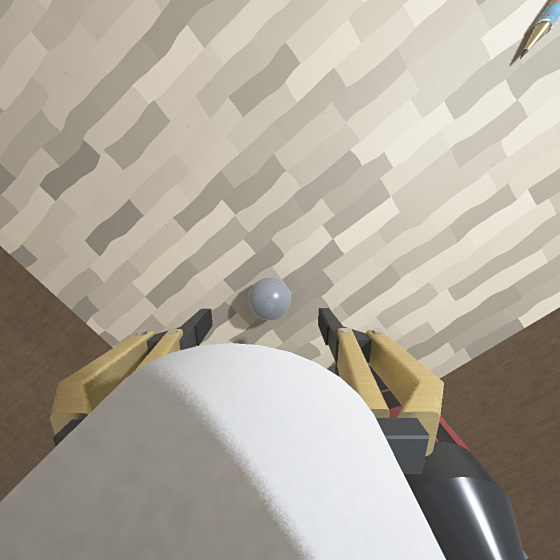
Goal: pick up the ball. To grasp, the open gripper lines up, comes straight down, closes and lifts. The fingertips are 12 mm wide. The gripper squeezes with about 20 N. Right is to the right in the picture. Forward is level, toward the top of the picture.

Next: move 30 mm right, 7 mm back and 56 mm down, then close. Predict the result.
A finger hits the ball on the way in.
